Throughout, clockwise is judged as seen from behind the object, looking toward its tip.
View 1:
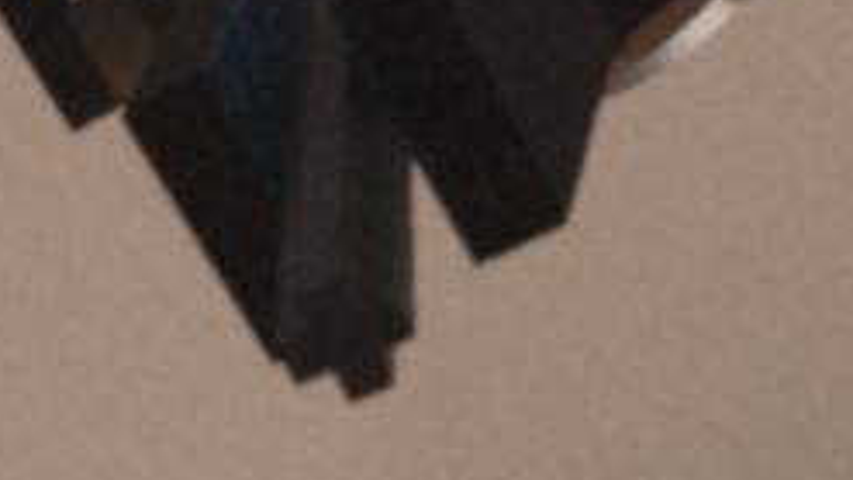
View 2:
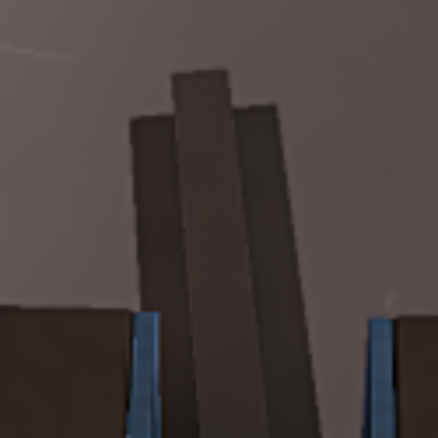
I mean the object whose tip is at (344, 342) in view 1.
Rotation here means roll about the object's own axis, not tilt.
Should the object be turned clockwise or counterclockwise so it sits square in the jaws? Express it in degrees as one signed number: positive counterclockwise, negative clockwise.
-5

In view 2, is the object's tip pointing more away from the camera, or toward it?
Away
